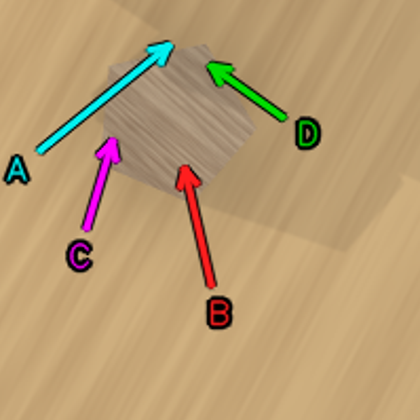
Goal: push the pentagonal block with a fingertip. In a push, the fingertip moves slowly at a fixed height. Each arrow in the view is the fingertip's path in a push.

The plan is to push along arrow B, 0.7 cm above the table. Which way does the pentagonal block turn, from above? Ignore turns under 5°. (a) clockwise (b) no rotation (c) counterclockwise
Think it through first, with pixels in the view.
The push goes from (211, 285) to (184, 169).
In the view, it goes mostly up.
The center of mass is at (171, 124).
The push's line passes through the center of mass.
Pushing up, through the center of mass, slides it with almost no turn.
Answer: b
